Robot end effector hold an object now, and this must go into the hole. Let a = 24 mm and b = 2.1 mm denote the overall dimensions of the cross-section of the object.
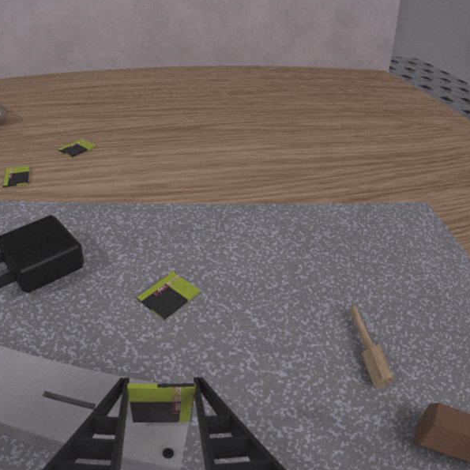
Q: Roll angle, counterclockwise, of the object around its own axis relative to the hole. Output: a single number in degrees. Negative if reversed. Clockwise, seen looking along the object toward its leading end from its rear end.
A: 11.7
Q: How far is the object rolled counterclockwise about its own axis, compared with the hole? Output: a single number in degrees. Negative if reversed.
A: 11.7
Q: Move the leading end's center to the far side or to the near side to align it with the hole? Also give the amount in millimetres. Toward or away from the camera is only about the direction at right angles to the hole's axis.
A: Far side, 21 mm
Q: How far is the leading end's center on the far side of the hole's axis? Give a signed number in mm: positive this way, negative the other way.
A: -21
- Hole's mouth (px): (68, 400)
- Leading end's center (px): (162, 420)
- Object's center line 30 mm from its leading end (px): (161, 388)
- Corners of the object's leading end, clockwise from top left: (133, 418), (190, 417), (191, 422), (133, 422)
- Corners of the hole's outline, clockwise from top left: (44, 390), (96, 403), (94, 410), (42, 396)
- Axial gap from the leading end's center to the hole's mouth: 5 mm
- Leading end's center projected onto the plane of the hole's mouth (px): (162, 424)
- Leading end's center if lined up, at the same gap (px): (66, 395)
